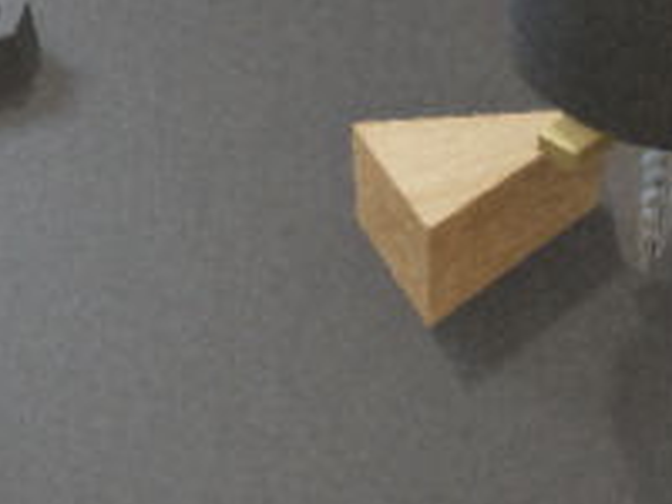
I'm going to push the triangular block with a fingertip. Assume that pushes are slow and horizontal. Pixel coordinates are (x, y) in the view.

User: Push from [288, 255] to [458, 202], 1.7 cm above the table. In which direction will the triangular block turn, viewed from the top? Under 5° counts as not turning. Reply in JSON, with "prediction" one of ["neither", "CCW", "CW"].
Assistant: {"prediction": "neither"}
